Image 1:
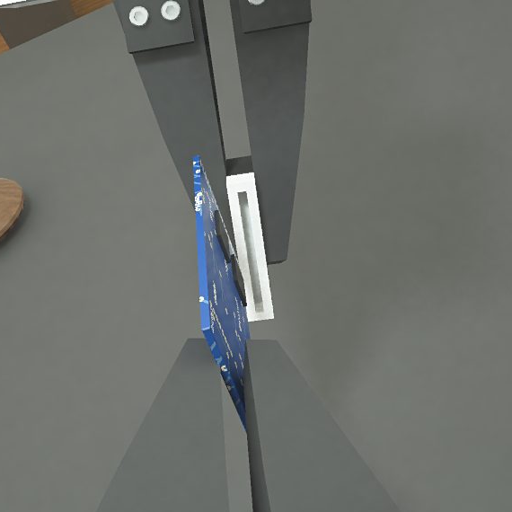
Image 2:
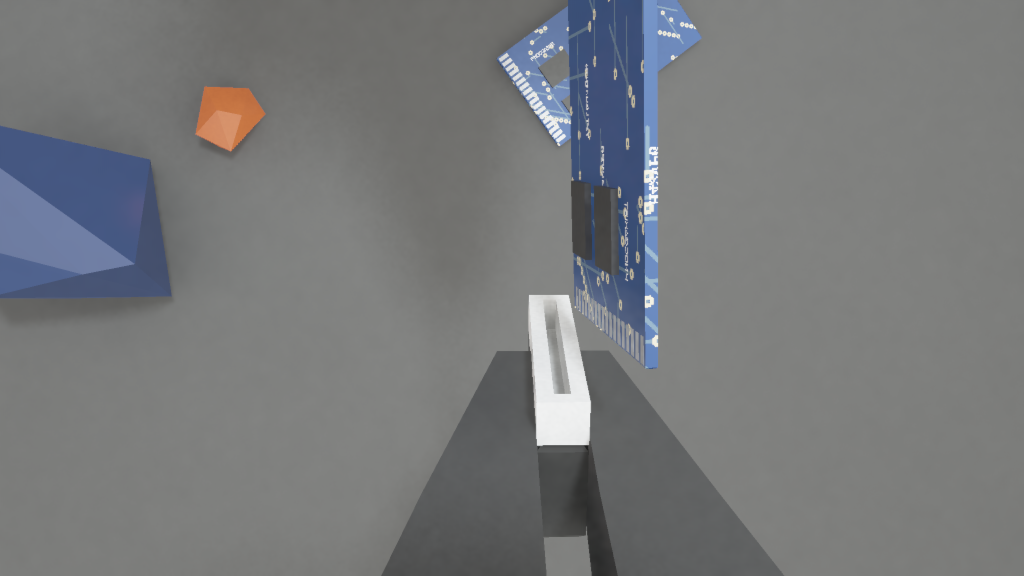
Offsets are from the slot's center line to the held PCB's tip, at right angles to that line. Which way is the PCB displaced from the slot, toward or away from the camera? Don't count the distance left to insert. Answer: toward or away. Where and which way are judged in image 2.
toward
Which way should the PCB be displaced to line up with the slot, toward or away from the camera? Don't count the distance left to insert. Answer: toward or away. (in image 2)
away
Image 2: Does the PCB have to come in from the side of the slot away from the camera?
No
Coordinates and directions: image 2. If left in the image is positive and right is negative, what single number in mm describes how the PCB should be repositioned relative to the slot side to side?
+8 mm
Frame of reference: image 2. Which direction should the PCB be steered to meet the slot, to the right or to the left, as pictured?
It should be steered to the left.
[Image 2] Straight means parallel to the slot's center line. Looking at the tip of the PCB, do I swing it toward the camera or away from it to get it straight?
Away
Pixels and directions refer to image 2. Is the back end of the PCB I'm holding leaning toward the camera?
No.
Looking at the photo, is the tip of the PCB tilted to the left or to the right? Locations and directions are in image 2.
To the right.
